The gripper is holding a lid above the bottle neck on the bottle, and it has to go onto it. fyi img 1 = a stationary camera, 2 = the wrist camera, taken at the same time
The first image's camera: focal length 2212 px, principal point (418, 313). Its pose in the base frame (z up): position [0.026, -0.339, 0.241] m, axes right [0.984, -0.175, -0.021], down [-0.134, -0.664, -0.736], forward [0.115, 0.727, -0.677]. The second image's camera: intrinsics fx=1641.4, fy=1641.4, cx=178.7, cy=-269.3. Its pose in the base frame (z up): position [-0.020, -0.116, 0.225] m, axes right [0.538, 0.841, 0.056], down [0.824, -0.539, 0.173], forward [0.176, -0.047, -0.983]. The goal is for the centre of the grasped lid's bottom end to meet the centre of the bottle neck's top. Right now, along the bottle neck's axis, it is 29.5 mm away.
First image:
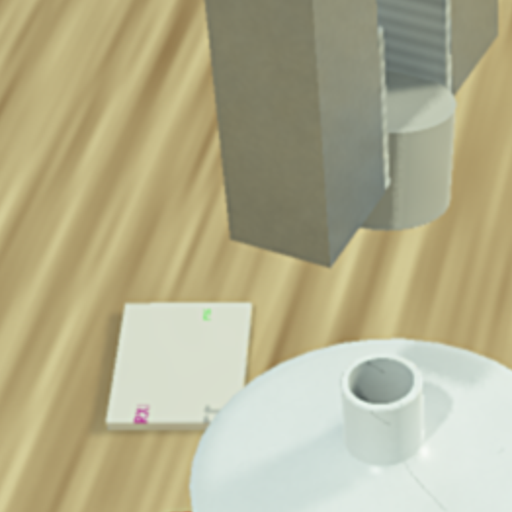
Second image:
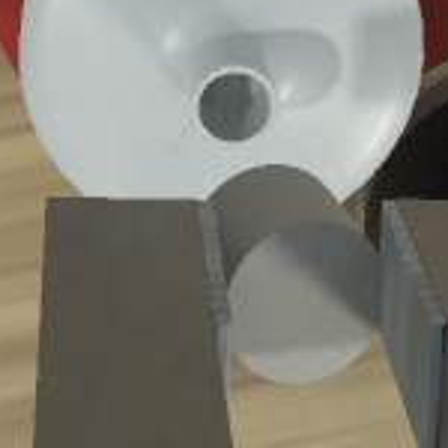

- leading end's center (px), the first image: (382, 198)
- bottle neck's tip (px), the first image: (381, 380)
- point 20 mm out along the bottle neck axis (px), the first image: (375, 260)
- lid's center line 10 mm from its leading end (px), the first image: (386, 121)
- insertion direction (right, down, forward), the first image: [0.02, 0.74, 0.68]
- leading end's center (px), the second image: (265, 239)
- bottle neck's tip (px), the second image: (234, 107)
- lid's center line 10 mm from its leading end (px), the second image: (298, 289)
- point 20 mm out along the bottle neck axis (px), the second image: (252, 185)
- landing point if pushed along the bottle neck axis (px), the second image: (237, 116)
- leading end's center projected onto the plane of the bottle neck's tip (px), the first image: (390, 381)

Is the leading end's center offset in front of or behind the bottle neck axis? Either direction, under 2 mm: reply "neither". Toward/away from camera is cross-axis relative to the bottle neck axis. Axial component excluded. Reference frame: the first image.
neither

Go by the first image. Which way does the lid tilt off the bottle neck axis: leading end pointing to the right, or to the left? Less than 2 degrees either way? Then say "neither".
left

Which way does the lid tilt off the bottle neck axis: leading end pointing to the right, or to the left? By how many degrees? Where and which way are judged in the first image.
4 degrees left

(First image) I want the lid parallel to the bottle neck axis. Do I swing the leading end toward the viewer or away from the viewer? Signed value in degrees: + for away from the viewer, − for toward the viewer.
10

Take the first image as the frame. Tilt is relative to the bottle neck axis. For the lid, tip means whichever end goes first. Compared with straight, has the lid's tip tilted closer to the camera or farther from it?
Closer to the camera.
